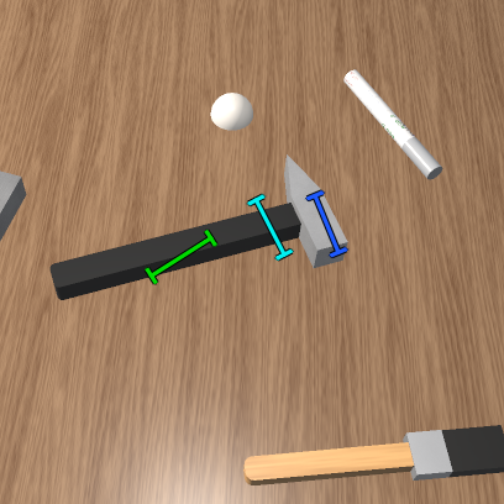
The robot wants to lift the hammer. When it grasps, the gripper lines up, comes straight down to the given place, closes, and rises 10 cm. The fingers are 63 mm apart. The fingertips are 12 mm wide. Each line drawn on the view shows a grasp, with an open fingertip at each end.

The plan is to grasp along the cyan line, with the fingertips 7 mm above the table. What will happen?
It's held firmly, and lifts cleanly.
